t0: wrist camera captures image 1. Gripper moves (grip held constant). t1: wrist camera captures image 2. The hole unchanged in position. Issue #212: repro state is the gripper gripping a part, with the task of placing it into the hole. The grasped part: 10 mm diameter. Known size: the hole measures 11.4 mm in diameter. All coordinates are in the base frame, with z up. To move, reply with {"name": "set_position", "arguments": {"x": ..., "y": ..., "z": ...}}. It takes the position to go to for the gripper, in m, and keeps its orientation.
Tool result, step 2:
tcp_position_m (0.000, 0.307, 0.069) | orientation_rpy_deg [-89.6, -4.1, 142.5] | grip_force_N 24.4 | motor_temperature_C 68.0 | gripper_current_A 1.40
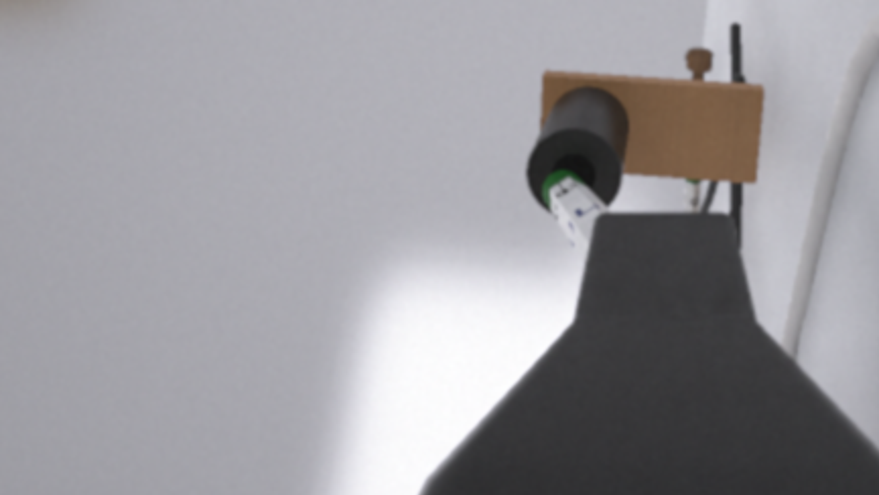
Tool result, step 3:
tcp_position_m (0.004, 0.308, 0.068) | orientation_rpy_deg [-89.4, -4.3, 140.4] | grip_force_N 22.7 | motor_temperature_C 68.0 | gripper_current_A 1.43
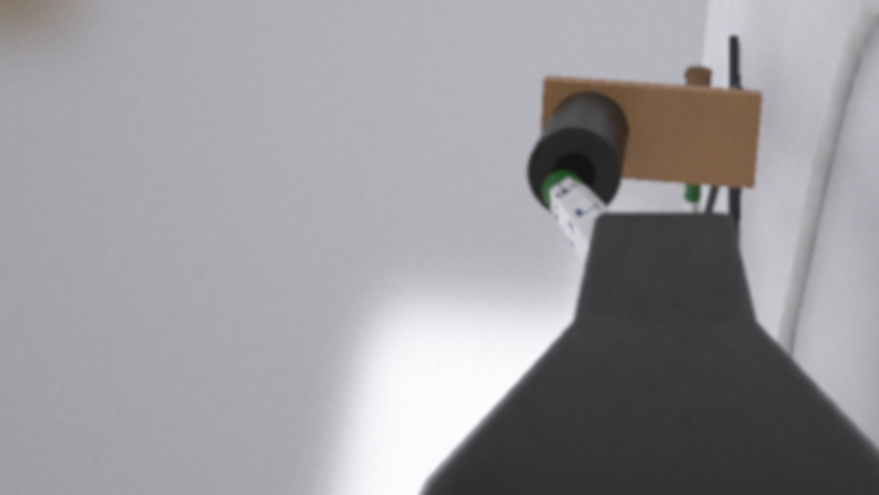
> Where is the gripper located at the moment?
(0.004, 0.308, 0.068)

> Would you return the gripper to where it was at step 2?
{"name": "set_position", "arguments": {"x": 0.000, "y": 0.307, "z": 0.069}}
